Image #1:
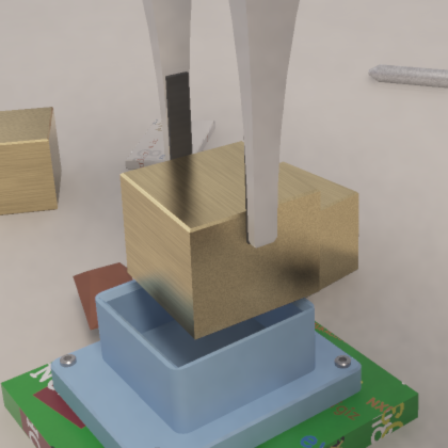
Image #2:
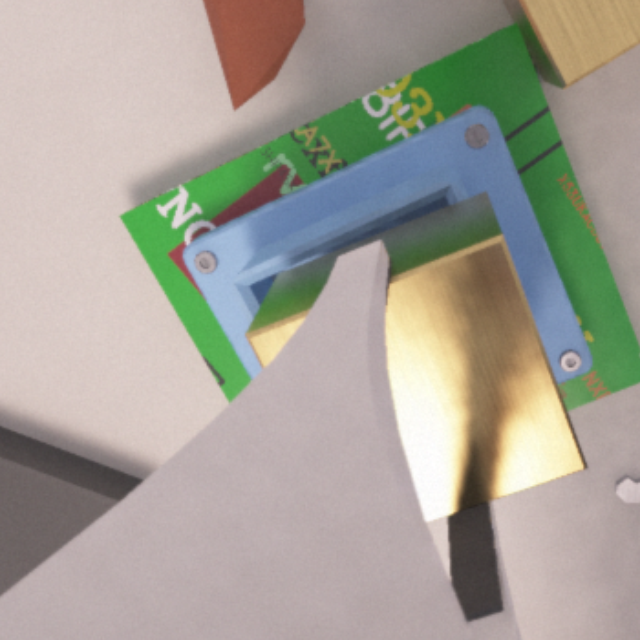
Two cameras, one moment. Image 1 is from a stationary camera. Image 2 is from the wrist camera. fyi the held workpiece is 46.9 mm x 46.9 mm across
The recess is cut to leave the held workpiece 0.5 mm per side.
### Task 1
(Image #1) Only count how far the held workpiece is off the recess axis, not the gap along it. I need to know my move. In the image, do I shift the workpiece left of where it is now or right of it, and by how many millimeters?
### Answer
Left of it, 6.6 mm
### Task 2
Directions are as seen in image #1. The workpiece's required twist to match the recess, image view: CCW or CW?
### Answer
CCW
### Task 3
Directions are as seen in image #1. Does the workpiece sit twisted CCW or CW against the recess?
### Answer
It sits twisted 3° CW.
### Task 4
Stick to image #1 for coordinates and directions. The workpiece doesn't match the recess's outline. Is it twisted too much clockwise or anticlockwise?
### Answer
clockwise
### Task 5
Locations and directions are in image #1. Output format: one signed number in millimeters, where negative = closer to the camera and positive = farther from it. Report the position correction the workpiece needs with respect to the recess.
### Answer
-4.2
